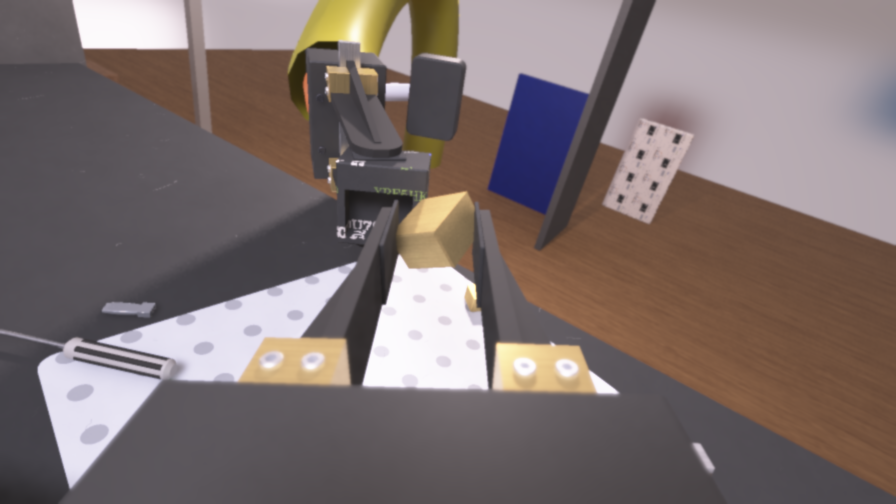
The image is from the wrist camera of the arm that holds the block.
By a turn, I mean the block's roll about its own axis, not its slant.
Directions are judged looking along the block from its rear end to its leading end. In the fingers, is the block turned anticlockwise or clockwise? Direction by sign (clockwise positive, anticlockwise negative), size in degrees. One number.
-30
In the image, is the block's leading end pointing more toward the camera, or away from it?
away
